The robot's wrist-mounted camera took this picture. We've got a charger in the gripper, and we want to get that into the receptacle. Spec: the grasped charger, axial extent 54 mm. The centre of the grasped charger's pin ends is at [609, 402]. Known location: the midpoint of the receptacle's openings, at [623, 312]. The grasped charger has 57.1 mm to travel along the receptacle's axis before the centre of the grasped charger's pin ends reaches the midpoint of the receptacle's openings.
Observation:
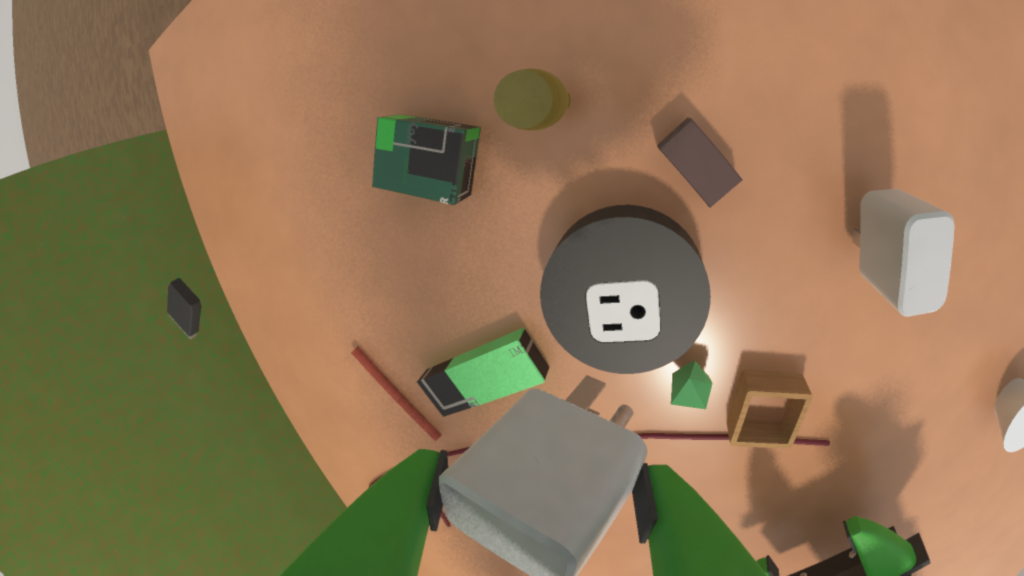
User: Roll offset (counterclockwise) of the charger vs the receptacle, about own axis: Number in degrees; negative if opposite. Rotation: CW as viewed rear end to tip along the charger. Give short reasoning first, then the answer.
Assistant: Across its tip, its midline runs from [584, 391] to [633, 412]
Matched to the receptacle, that would run from [584, 396] to [634, 407]
So it's rolled about 14° clockwise
Answer: -14
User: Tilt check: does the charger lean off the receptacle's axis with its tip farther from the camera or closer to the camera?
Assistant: closer
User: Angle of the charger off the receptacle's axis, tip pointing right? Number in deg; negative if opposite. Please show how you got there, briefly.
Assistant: Tip at [609, 402]
50 mm back along its center line: [508, 528]
If it were straight, that would be at [583, 544]
The difference has a component of 78.9 px left
At about 4.55 px/mm, that's 78.9 / 4.55 = 17.3 mm
Its rear end leans asin(17.3 / 50) = 20° that way, so its tip points right
Answer: 20
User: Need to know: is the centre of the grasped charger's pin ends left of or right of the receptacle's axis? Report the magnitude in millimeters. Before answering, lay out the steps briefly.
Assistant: Tip at [609, 402], receptacle at [623, 312]
Gap along the axis ≈ 57.1 mm
Pushed straight in, it lands at [620, 314]
Its miss has a component of 2.7 px left
Scale that way ≈ 2.44 px/mm
Offset = 2.7 / 2.44 = 1.1 mm
Answer: left, 1.1 mm
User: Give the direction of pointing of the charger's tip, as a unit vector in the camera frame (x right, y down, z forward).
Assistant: [0.59, -0.42, 0.69]
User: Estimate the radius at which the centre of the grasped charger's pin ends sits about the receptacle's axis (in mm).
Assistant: 1.4 mm
